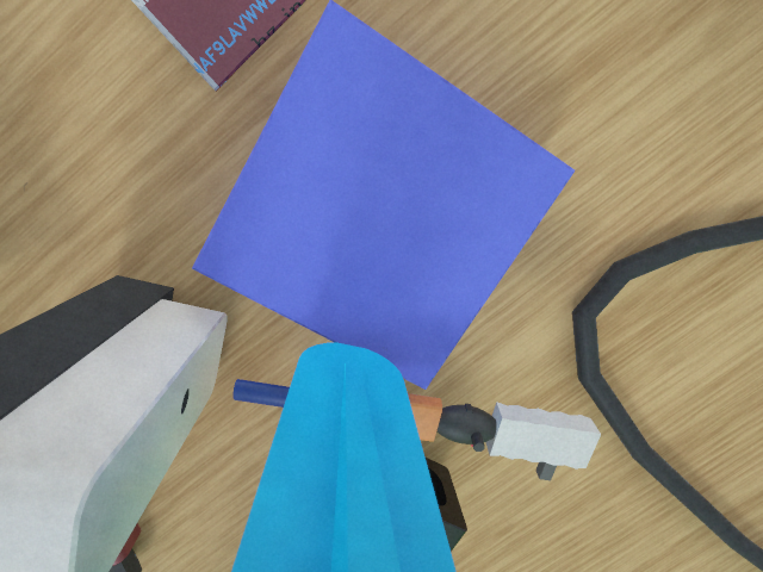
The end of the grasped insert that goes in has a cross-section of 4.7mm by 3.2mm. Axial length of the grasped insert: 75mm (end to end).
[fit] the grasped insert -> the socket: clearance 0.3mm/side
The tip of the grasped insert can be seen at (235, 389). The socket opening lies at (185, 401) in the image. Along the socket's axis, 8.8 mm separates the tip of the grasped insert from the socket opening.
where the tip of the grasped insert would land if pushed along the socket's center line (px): (191, 380)
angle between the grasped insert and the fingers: 86°
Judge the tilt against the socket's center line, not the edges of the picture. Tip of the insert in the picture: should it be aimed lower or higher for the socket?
higher
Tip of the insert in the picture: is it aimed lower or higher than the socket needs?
lower
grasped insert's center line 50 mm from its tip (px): (473, 425)
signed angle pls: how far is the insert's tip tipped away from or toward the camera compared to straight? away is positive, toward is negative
+6°
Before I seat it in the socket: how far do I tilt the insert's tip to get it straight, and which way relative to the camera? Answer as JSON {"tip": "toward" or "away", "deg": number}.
{"tip": "toward", "deg": 6}
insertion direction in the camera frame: [-0.96, -0.23, -0.14]
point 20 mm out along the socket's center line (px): (284, 420)
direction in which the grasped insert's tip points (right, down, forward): [-0.99, -0.16, -0.05]
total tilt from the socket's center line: 7°
